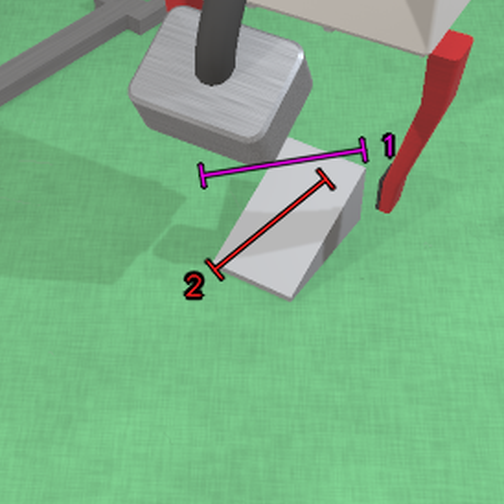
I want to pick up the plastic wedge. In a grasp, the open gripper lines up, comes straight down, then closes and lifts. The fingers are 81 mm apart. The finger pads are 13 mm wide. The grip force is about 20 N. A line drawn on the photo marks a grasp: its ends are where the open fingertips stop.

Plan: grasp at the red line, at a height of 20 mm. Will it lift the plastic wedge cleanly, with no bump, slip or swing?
No
